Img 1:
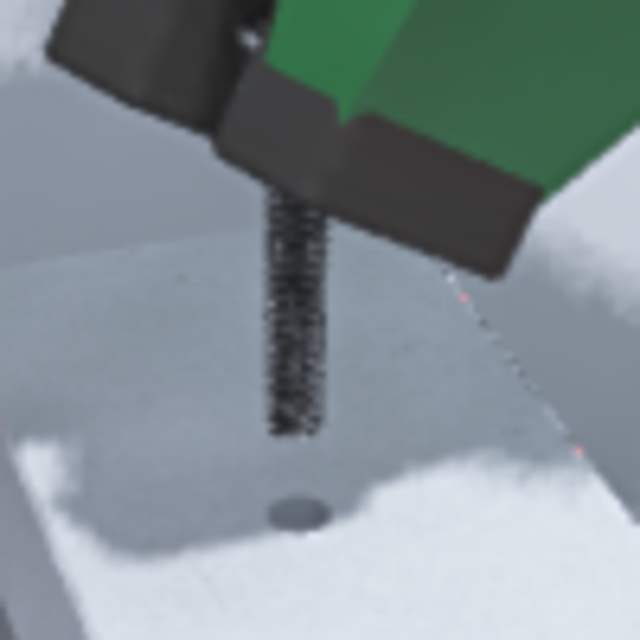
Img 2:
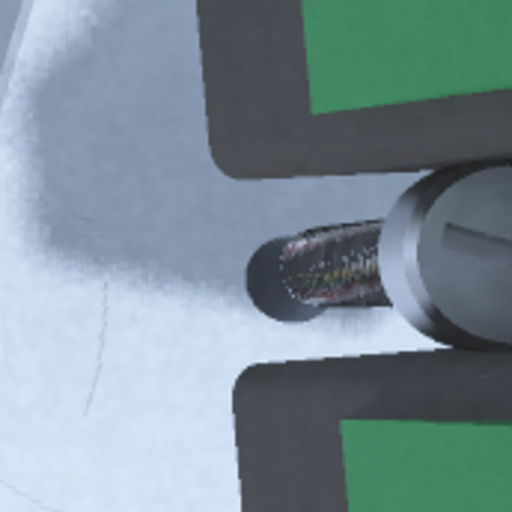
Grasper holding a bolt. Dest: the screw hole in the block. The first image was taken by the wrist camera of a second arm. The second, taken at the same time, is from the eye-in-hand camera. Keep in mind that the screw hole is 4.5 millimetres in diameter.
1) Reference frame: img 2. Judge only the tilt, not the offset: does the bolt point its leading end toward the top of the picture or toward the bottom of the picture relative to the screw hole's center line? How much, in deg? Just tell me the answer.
0 degrees

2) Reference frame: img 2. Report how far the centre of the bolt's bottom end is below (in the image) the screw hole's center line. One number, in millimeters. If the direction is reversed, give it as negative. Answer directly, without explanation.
-0.5

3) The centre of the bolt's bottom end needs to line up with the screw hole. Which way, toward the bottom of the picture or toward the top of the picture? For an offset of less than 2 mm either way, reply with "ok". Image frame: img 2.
ok

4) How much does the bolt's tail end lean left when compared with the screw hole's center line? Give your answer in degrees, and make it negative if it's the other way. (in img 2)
-1

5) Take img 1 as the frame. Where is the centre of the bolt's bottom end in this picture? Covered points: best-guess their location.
[293, 428]

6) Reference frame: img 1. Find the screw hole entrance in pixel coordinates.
[299, 514]

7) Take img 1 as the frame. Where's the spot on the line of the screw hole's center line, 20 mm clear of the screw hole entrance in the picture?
[299, 236]

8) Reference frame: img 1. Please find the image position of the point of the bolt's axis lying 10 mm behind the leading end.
[295, 287]

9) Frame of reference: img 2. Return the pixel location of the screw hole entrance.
[292, 279]

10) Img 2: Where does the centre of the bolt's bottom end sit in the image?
[321, 267]

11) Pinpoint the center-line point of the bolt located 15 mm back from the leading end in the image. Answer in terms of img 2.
[416, 261]

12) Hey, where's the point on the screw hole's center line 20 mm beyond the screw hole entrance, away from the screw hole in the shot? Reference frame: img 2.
[402, 274]

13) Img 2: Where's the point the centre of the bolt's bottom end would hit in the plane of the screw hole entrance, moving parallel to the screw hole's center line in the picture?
[290, 269]

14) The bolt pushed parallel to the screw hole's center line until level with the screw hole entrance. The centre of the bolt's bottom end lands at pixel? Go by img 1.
[294, 511]
